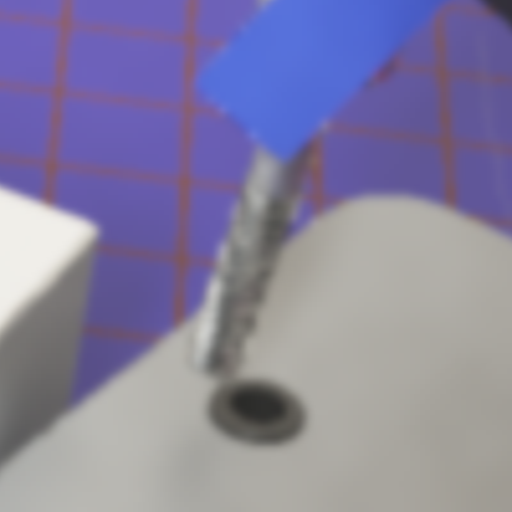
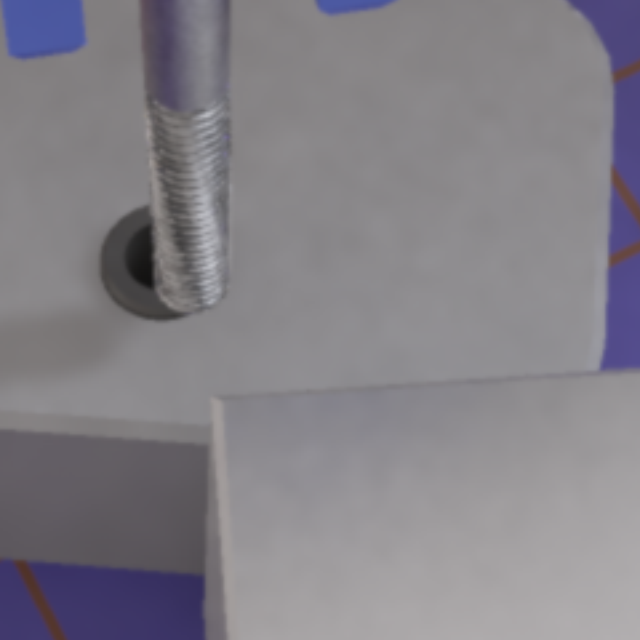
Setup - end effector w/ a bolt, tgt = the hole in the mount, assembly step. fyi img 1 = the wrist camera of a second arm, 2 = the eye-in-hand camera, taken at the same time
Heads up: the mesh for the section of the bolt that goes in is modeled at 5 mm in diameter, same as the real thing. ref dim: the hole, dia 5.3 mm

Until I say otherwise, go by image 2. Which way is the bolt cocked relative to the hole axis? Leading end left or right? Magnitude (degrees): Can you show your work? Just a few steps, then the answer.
Leading end at [192, 283]
20 mm back along its center line: [186, 78]
If it were straight, that would be at [194, 109]
The difference has a component of 7.0 px left
At about 17.92 px/mm, that's 7.0 / 17.92 = 0.4 mm
Its tail end leans asin(0.4 / 20) = 1° that way, so its leading end points right
Final answer: right, 1°
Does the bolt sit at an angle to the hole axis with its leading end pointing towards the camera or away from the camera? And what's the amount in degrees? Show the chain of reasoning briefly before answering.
If it were straight, the bolt would be seen about 28° from end-on
It's seen about 34° from end-on
Its tail end leans 34 - 28 = 6° away from the camera, so its leading end points towards the camera
Final answer: towards, 6°
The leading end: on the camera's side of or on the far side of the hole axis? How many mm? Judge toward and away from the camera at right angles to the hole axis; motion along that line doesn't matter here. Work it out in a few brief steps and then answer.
Image 2: leading end at [192, 283], hole at [162, 256]
Image 1: leading end at [212, 363], hole at [258, 405]
Let g be the gap along the axis, d the offset away from image 2's camera, and s the offset to the right in image 2
s ≈ 2.0 mm
In image 2 it looks -1.8 mm out along the axis: 0.49 g + 0.87 d - 0.01 s = -1.8
In image 1 it looks 2.8 mm out along the axis: 0.8 g - 0.2 d - 0.57 s = 2.8
Solving: g = 3.9 mm, d = -4.2 mm
Final answer: camera's side, 4.2 mm
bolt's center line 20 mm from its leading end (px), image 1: [275, 182]
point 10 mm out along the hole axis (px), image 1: [278, 314]
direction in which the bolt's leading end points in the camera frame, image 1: [-0.17, 0.71, 0.68]
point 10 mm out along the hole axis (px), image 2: [160, 177]
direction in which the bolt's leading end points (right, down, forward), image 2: [0.09, 0.36, 0.93]
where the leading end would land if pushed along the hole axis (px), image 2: [192, 311]
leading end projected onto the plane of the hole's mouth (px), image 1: [205, 397]
